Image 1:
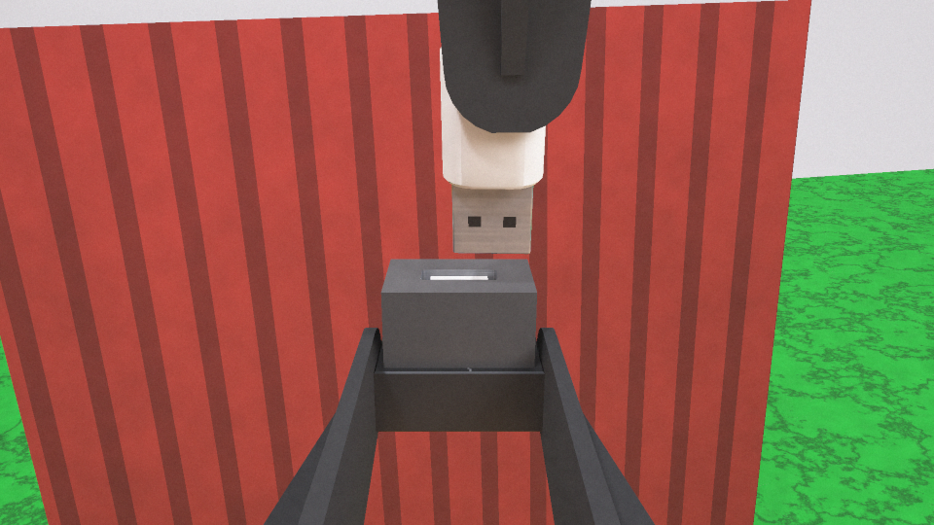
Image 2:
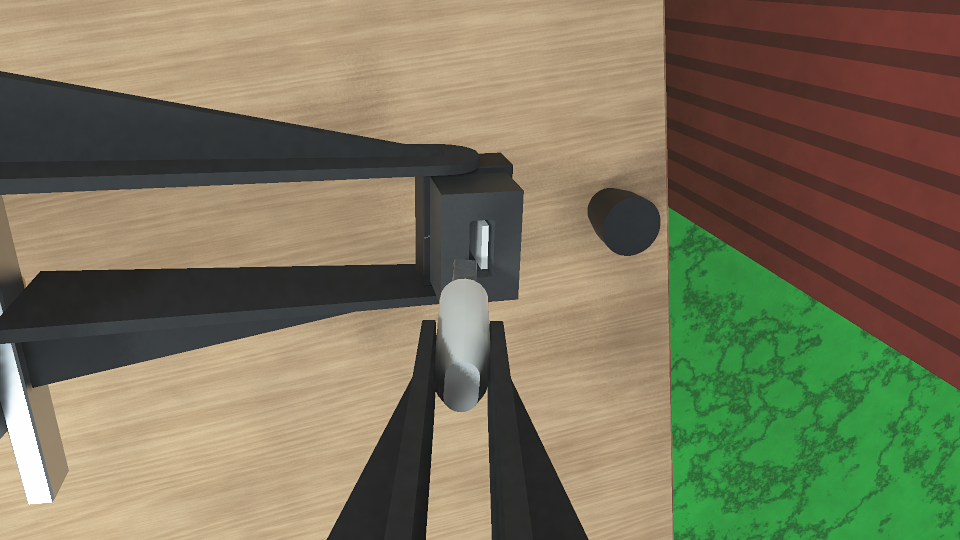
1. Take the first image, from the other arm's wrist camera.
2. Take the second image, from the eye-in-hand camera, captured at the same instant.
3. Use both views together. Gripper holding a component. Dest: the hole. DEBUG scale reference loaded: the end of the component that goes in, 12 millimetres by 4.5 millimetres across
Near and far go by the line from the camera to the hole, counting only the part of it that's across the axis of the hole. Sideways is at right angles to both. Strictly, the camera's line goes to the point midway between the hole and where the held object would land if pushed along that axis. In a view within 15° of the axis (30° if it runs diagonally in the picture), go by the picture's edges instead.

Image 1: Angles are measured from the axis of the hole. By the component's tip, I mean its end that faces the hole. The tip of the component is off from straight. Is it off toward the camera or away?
away
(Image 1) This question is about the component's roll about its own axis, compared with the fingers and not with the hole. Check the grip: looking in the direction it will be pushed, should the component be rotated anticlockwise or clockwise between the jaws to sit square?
It should be rotated anticlockwise between the jaws.
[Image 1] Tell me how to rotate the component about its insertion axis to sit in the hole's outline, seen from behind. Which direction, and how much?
Counterclockwise, 3 degrees
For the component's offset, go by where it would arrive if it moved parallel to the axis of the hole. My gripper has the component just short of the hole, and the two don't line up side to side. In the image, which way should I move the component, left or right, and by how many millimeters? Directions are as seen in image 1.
Left, 5 mm
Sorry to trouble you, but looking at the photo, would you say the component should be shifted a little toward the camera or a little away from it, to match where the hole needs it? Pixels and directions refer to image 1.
away
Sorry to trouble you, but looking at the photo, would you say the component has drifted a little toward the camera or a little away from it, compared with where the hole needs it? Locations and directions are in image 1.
toward
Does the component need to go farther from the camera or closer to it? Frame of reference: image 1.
Farther from the camera, by 5 mm.
